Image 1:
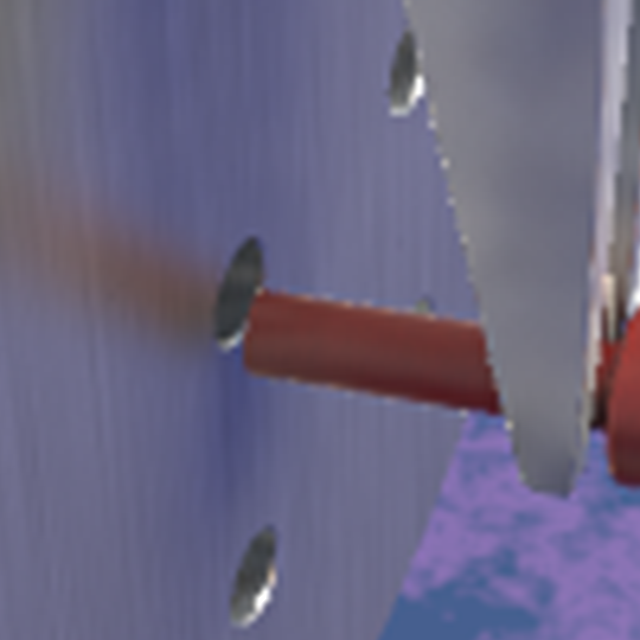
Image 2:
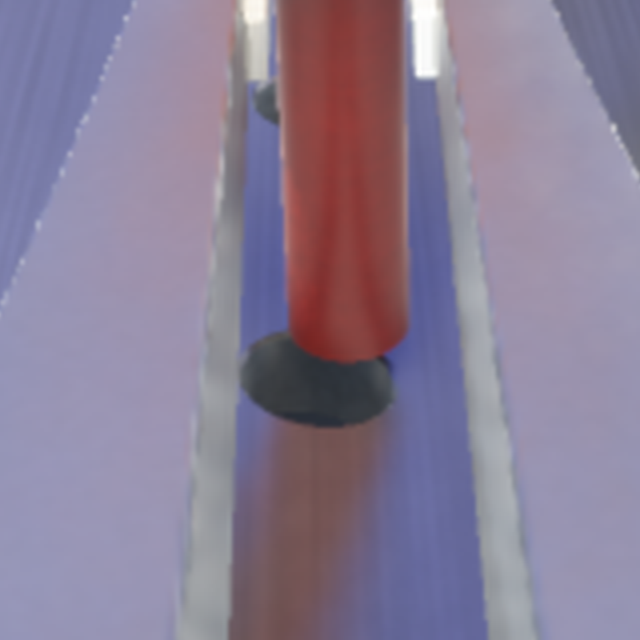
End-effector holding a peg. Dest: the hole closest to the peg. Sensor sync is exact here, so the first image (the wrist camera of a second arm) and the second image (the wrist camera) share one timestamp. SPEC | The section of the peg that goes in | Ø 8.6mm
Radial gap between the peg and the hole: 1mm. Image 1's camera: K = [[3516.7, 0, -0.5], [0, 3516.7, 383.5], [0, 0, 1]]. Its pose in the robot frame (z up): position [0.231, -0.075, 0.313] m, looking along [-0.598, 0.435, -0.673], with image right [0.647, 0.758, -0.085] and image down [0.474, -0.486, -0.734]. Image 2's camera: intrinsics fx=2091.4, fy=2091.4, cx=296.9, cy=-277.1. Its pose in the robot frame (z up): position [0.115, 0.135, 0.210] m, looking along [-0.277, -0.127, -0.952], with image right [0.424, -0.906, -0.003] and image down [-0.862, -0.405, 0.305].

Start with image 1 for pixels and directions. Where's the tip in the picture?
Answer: (258, 332)
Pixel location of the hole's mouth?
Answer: (240, 292)
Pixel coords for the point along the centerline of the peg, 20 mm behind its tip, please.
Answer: (455, 363)
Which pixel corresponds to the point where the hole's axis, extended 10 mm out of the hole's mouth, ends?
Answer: (333, 320)
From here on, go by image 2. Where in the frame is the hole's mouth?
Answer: (318, 376)
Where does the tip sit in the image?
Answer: (349, 321)
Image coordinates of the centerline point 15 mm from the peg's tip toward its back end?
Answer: (343, 139)
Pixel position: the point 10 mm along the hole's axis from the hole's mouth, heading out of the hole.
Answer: (331, 251)
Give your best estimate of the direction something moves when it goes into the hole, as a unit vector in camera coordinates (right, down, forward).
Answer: [-0.09, 0.95, 0.30]
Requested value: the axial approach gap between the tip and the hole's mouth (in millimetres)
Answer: 2.8
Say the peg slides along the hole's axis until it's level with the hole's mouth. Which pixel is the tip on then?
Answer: (345, 355)
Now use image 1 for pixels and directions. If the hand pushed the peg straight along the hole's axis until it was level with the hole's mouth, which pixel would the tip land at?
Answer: (232, 324)
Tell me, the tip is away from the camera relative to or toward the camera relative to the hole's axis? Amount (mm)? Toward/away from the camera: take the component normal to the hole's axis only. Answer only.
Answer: 0.5 mm away
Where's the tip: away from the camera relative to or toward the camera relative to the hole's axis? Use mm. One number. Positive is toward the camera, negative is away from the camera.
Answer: -0.5
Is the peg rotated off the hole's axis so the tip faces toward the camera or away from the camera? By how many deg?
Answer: 2° toward
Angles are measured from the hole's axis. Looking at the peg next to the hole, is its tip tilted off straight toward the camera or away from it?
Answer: Its tip is tilted off toward the camera.
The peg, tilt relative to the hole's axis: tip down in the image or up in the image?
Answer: down
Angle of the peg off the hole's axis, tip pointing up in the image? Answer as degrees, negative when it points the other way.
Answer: -8
